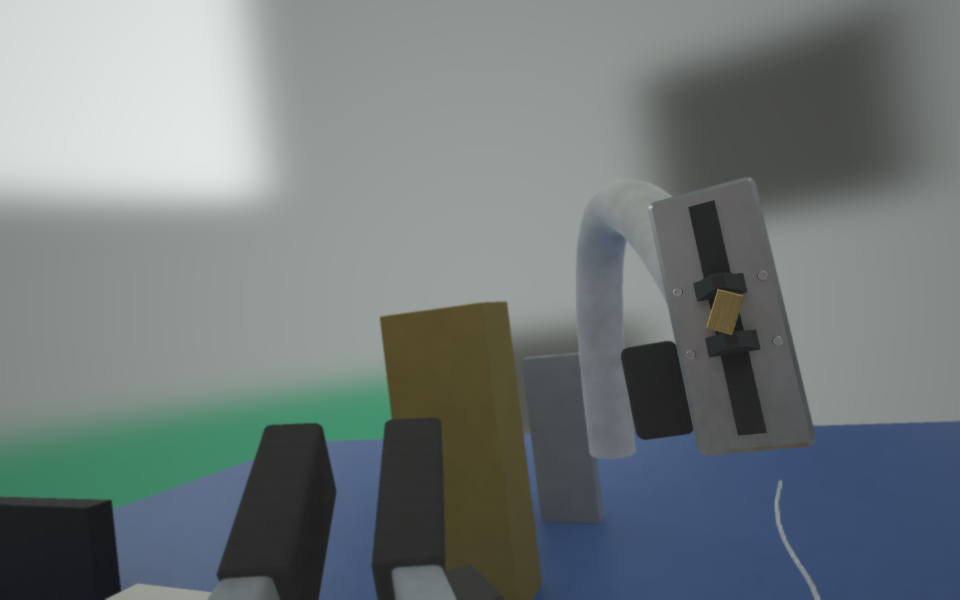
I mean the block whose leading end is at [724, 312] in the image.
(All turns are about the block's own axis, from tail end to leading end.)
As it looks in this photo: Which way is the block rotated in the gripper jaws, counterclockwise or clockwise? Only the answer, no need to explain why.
clockwise
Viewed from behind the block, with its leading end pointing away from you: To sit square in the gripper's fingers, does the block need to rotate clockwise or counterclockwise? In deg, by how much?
clockwise, 27 degrees
